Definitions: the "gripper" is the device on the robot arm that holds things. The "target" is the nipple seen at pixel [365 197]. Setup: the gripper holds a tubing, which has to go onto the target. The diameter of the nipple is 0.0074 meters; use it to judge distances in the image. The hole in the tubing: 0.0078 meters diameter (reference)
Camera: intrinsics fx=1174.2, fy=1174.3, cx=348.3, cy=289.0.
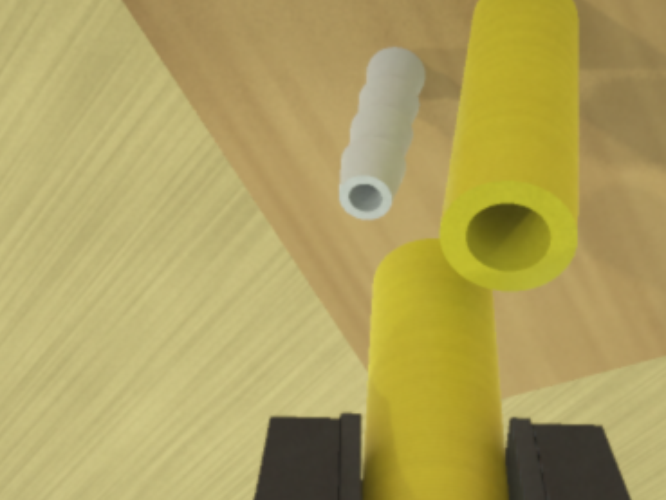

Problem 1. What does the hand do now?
Tilt the tubing's back end 6° to the left and 2° away from the viewer, pivoting on its leading end. Shift the tubing 8.9 mm to the left and 4.8 mm toward the viewer. Then guide it straight on.
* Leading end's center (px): (432, 285)
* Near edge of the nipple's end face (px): (369, 176)
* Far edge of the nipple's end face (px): (361, 219)
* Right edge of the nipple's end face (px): (391, 203)
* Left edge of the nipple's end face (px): (339, 192)
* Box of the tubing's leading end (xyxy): [373, 236, 491, 330]
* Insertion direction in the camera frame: [0.15, -0.62, 0.77]
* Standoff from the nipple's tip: 6.6 mm
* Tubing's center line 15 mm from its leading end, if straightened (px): (417, 381)
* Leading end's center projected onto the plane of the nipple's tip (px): (438, 248)
